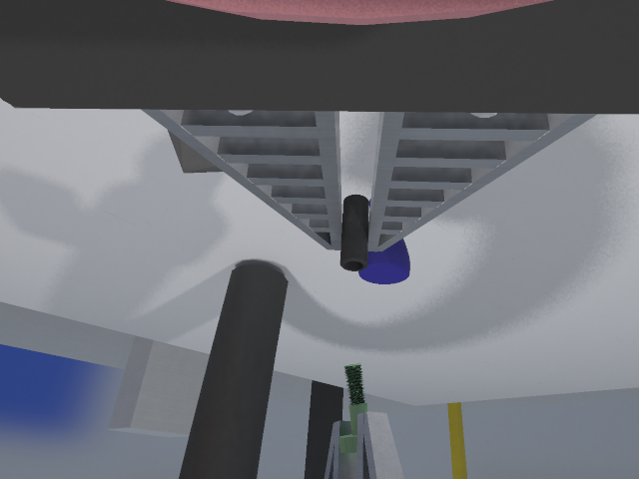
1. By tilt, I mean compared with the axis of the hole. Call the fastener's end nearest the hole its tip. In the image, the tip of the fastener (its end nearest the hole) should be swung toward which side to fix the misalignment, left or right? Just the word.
right
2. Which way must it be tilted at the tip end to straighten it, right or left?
right
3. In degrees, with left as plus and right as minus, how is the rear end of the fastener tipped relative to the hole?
-10°
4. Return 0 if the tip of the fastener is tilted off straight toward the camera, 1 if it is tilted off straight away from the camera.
0
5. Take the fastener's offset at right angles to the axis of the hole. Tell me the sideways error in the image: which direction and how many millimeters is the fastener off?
Right, 0.6 mm
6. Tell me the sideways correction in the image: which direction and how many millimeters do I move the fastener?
Left, 0.6 mm
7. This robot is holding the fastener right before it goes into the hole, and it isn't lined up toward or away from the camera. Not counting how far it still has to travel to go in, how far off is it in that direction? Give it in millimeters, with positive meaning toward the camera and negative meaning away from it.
+1.6 mm
